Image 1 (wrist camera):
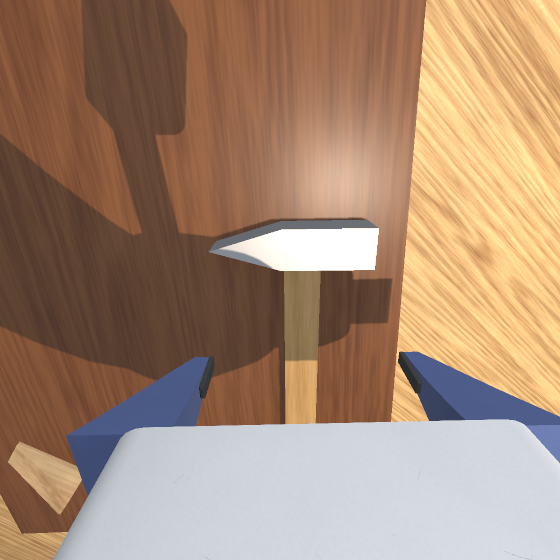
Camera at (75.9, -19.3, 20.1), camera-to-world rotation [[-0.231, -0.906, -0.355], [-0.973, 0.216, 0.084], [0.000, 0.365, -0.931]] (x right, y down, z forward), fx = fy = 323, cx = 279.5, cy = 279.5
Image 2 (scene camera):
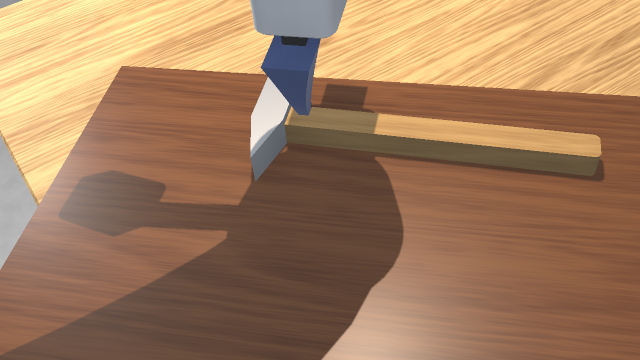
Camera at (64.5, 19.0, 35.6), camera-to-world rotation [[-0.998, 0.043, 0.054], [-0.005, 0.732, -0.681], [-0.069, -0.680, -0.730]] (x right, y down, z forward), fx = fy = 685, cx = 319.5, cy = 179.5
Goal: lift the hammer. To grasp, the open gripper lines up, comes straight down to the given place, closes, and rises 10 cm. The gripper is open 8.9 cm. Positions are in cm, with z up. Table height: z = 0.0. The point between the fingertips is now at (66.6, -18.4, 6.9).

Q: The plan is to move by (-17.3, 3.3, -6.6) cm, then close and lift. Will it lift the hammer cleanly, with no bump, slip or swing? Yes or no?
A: No

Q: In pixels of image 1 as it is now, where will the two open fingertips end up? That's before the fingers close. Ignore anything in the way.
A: (252, 484) and (354, 482)

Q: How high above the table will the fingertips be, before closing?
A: 0.3 cm

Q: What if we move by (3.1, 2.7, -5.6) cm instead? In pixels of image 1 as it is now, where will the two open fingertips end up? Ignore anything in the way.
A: (175, 275) and (319, 271)

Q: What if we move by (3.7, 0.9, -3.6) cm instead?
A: (191, 270) and (353, 266)
